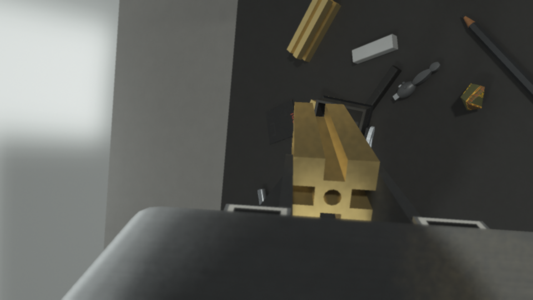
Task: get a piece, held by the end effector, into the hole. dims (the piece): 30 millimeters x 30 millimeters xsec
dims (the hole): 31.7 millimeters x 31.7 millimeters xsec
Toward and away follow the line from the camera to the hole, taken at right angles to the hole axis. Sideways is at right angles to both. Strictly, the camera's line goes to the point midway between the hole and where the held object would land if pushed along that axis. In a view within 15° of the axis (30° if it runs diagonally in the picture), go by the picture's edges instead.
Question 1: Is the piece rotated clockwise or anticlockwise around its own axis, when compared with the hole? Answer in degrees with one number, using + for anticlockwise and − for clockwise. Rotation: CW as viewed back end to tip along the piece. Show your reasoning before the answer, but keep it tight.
Across its tip, its midline runs from [293, 125] to [341, 127]
Matched to the hole, that would run from [293, 122] to [340, 130]
So it's rolled about 6° anticlockwise
So: 6
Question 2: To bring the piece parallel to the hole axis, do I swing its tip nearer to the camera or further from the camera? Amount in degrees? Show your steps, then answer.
Tip at [317, 126]
50 mm back along its center line: [322, 153]
If it were straight, that would be at [288, 137]
The difference has a component of 22.1 px nearer to the camera
At about 1.9 px/mm, that's 22.1 / 1.9 = 11.6 mm
Its back end leans asin(11.6 / 50) = 13° that way, so its tip points further from the camera
So: nearer, 13°
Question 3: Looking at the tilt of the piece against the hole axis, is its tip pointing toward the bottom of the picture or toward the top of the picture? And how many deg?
up, 16°
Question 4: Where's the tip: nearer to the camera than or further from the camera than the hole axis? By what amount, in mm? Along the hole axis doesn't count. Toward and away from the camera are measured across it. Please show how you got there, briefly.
Tip at [317, 126], hole at [335, 128]
Gap along the axis ≈ 30.3 mm
Pushed straight in, it lands at [329, 121]
Its miss has a component of 2.7 px further from the camera
Scale that way ≈ 1.39 px/mm
Offset = 2.7 / 1.39 = 1.9 mm
So: further, 1.9 mm
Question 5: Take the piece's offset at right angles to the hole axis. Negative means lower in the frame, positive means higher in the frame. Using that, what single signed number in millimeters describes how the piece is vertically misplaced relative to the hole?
+6.4 mm
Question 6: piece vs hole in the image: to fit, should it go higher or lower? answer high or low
low
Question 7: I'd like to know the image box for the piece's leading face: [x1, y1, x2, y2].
[291, 102, 343, 150]
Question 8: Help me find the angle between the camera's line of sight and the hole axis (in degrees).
15°
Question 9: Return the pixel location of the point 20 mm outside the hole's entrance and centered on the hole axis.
[328, 132]
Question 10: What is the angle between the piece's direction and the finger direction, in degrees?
0°
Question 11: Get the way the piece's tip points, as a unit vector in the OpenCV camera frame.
[0.08, -0.33, 0.94]
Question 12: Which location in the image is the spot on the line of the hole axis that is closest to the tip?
[323, 134]
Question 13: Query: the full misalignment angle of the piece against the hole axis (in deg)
21°
